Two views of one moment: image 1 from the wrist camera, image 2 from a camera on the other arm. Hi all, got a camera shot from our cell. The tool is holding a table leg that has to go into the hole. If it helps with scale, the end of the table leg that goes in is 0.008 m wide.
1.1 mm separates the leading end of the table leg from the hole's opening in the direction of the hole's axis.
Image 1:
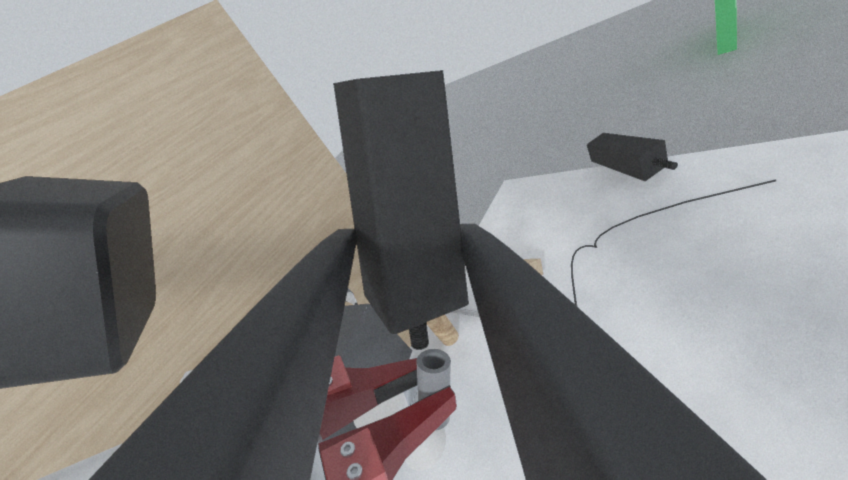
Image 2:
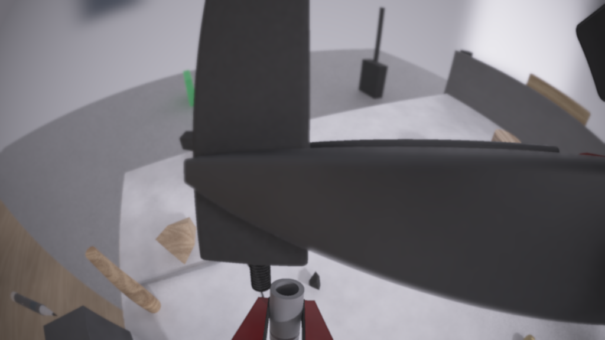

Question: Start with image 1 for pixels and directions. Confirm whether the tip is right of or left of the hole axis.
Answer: left

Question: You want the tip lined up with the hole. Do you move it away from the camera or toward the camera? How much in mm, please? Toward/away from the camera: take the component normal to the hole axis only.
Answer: toward, 8.5 mm

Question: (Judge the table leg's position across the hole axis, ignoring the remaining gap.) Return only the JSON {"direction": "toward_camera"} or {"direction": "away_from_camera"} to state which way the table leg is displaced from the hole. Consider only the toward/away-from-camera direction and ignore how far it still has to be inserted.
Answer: {"direction": "away_from_camera"}

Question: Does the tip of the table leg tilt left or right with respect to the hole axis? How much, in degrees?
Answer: right, 4°
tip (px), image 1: (420, 344)
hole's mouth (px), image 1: (433, 360)
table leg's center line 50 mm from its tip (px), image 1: (406, 235)
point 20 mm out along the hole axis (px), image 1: (433, 319)
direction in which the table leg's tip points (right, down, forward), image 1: [0.10, 0.90, 0.41]
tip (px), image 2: (261, 285)
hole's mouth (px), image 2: (287, 288)
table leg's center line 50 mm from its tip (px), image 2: (256, 157)
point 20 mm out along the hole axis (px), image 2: (289, 245)
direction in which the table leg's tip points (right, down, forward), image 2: [-0.04, 0.96, 0.27]
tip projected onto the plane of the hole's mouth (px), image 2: (261, 288)
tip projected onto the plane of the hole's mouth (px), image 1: (420, 346)

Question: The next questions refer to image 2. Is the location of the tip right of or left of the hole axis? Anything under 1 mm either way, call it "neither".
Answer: left
